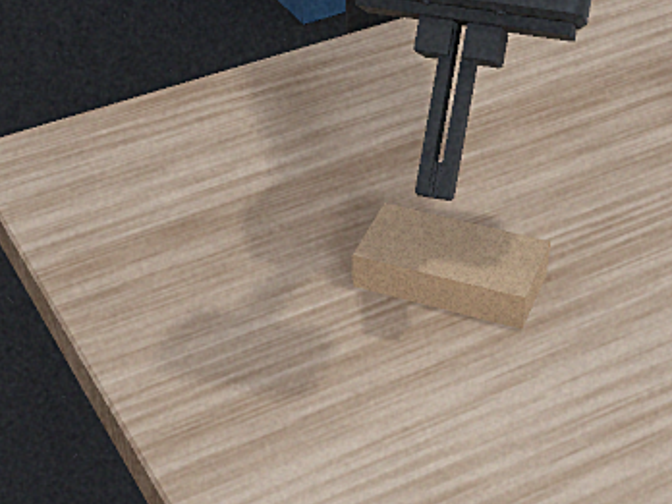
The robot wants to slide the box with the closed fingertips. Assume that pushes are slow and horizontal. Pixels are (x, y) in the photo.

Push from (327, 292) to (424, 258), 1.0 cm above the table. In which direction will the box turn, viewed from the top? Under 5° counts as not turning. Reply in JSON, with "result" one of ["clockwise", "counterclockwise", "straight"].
{"result": "clockwise"}

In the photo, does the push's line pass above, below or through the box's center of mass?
Above it

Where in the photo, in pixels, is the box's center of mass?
(451, 264)

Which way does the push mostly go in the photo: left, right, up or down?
right
